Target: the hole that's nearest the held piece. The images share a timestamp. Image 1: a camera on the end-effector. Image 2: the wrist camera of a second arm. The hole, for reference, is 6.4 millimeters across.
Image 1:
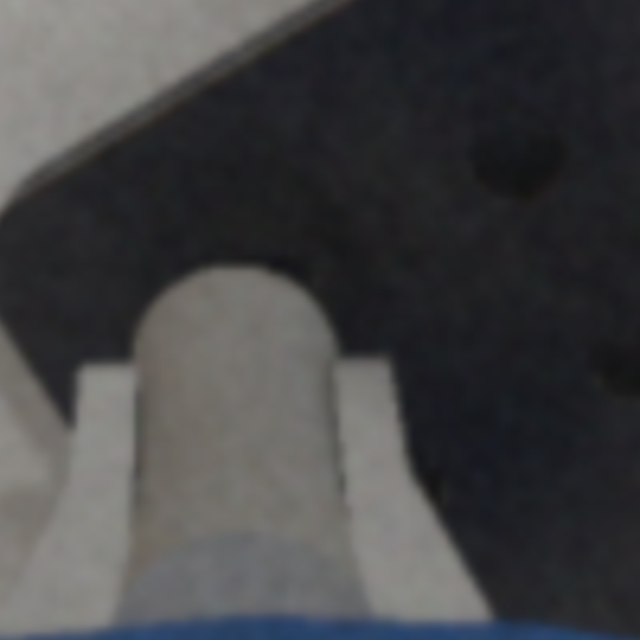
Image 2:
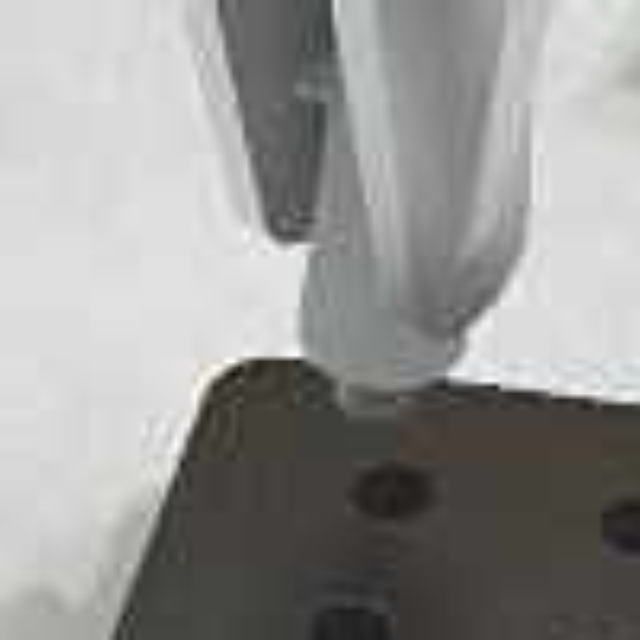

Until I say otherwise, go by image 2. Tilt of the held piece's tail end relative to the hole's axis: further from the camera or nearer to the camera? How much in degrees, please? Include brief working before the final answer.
If it were straight, the held piece would be seen about 51° from end-on
It's seen about 47° from end-on
Its tail end leans 51 - 47 = 4° nearer to the camera, so its tip points further from the camera
Answer: Nearer, 4°
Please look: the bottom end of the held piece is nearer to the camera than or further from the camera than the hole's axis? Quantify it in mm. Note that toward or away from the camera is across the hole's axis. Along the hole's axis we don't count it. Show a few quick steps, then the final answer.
Image 2: tip at (374, 398), hole at (392, 488)
Image 1: tip at (233, 335), hole at (271, 298)
Let g be the gap along the axis, d the offset away from image 2's camera, and s the offset to the right in image 2
s ≈ -1.6 mm
In image 2 it looks 6.7 mm out along the axis: 0.75 g + 0.66 d = 6.7
In image 1 it looks -1.8 mm across the axis (right is positive): -0.82 d + 0.57 s = -1.8
Solving: g = 8.0 mm, d = 1.1 mm
Answer: Further, 1.1 mm
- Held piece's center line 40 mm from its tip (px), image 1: (241, 562)
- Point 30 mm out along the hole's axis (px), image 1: (236, 440)
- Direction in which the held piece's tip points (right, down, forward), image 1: [-0.02, -0.23, 0.97]
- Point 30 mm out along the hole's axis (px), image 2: (403, 162)
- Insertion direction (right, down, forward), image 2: [0.02, 0.75, 0.66]
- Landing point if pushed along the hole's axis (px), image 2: (371, 478)
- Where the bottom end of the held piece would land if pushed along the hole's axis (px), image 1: (243, 302)
